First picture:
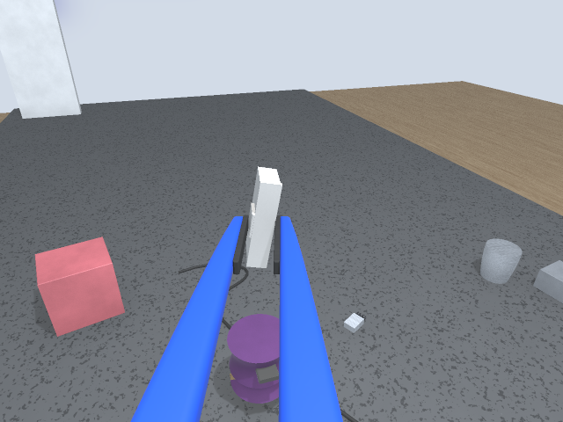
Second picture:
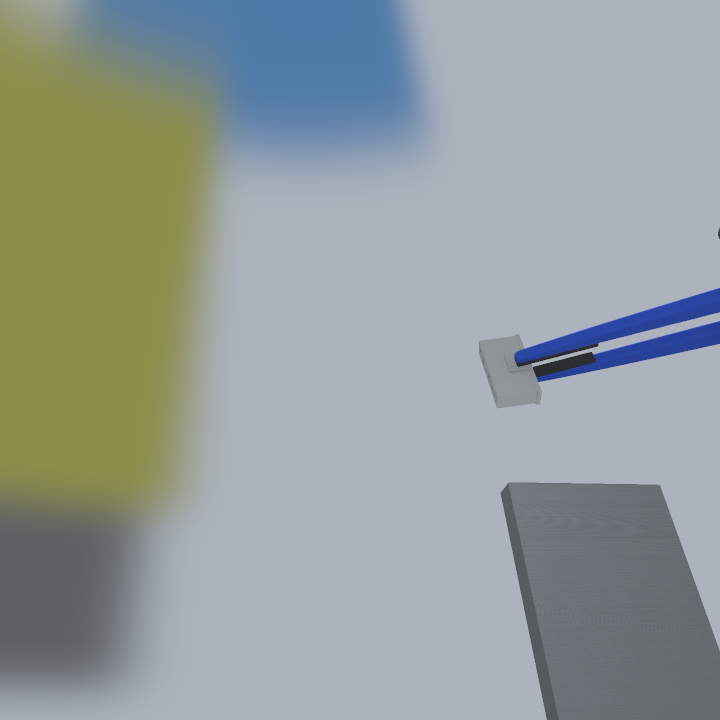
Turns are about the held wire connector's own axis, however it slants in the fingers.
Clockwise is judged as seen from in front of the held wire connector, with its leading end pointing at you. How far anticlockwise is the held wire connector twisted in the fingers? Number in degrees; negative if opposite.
+10
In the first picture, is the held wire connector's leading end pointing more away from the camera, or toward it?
away
